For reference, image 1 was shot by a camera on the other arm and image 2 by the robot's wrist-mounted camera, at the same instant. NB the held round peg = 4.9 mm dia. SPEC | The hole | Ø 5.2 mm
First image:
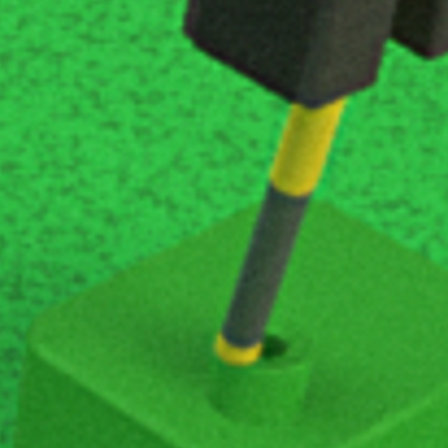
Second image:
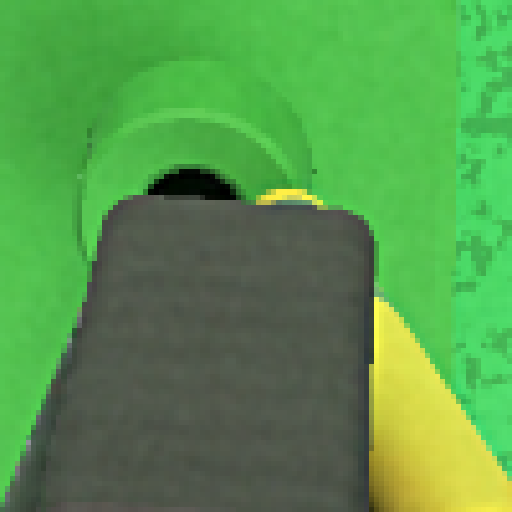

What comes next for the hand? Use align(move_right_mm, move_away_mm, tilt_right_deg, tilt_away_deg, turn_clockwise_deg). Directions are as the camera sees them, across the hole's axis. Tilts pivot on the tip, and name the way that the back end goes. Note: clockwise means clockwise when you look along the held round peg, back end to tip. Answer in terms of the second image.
align(-4.6, 0.2, -6, 12, 0)
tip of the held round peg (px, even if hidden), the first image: [236, 351]
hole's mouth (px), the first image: [265, 342]
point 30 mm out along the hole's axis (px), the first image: [317, 106]
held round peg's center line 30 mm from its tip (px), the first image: [300, 157]
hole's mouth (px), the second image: [190, 224]
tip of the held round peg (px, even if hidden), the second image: [286, 237]
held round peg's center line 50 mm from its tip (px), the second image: [431, 492]
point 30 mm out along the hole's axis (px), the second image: [146, 490]
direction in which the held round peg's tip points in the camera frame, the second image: [-0.14, -0.34, 0.93]
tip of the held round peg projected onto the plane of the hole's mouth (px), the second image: [286, 233]
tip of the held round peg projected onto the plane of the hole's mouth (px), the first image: [235, 355]

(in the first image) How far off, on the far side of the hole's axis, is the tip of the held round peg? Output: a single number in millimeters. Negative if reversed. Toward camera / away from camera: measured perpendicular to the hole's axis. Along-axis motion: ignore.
-4

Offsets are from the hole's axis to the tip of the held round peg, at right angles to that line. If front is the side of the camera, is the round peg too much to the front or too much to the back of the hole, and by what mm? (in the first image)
Too much to the front, 4 mm.

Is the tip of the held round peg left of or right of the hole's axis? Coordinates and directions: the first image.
left

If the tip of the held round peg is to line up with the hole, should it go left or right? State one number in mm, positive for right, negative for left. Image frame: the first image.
3
